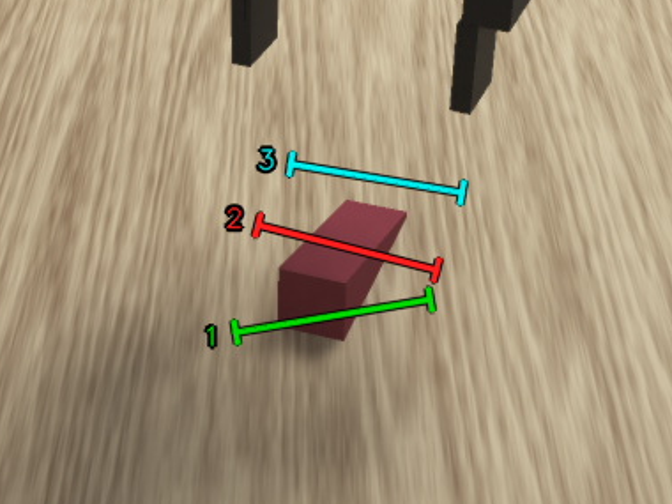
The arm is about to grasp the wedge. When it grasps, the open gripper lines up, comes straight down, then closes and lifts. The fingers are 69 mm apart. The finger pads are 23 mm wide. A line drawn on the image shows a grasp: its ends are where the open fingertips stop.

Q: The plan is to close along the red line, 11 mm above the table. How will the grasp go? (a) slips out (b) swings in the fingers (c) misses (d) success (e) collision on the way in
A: d
